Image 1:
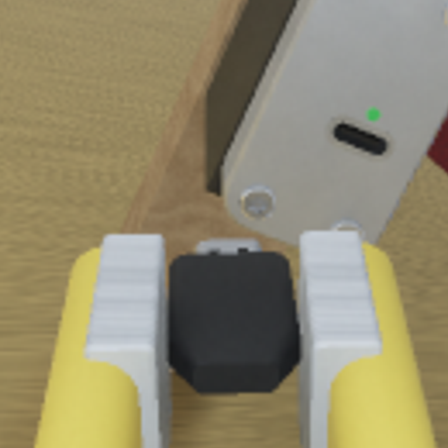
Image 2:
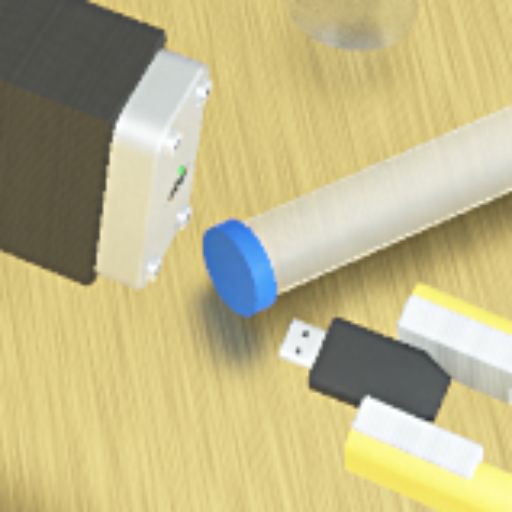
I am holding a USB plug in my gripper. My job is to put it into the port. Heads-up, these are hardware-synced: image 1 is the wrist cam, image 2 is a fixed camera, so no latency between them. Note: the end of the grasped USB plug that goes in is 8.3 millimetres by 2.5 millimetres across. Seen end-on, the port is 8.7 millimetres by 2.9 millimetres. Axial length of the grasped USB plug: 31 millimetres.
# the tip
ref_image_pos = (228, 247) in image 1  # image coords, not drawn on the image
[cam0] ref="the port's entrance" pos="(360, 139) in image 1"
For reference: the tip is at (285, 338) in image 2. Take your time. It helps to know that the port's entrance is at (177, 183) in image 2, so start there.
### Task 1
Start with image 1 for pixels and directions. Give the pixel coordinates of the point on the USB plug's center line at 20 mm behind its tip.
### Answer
(232, 326)
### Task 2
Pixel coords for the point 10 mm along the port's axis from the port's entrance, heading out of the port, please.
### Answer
(367, 166)
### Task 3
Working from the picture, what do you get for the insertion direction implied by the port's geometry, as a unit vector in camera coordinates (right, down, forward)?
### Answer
[-0.03, -0.48, 0.88]
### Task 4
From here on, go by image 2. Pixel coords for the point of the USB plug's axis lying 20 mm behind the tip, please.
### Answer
(386, 377)
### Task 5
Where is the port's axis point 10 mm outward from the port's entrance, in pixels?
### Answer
(225, 202)
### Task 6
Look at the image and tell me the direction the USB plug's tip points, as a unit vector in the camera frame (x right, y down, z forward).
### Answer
[-0.86, -0.33, 0.39]
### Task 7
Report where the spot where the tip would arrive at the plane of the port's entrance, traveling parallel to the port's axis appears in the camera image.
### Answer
(137, 277)
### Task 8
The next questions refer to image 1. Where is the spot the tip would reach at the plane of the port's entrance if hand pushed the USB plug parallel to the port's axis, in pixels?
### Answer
(224, 152)
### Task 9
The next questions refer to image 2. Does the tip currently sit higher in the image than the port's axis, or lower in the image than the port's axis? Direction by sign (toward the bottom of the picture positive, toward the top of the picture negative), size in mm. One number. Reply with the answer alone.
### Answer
19.8
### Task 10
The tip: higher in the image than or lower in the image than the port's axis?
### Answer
lower
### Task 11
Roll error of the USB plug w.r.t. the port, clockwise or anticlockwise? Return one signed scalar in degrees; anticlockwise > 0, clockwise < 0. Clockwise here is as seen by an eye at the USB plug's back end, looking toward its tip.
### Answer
24
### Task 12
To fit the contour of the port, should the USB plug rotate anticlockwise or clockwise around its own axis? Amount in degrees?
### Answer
clockwise, 24 degrees
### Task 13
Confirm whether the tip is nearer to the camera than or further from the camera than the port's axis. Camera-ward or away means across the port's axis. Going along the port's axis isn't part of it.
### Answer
nearer
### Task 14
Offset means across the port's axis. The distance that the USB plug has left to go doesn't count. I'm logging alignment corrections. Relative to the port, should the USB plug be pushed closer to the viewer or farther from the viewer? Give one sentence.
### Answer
It should be pushed farther from the viewer.
